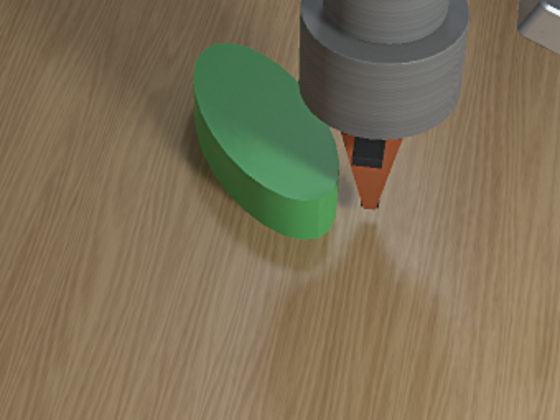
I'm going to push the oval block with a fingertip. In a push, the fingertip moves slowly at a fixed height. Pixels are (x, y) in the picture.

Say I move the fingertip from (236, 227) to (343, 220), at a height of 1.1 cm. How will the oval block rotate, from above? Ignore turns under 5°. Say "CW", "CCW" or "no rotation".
CCW
